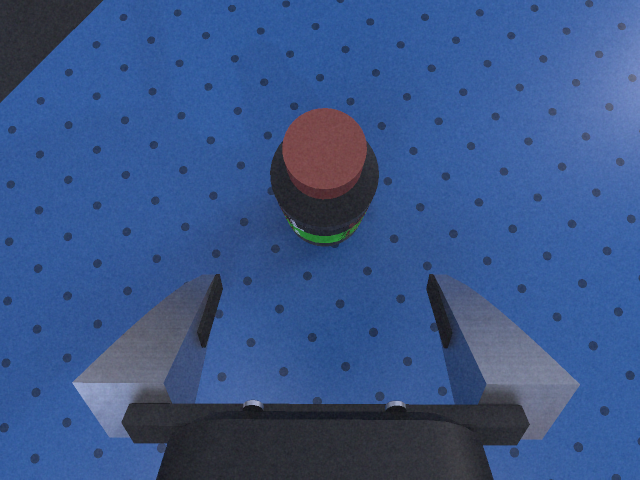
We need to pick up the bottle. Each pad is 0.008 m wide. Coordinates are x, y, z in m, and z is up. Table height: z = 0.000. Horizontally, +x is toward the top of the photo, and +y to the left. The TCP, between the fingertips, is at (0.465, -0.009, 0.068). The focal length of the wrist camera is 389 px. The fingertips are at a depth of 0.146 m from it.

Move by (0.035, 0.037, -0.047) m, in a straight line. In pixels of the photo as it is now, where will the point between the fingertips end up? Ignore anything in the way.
(252, 213)

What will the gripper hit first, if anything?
The bottle
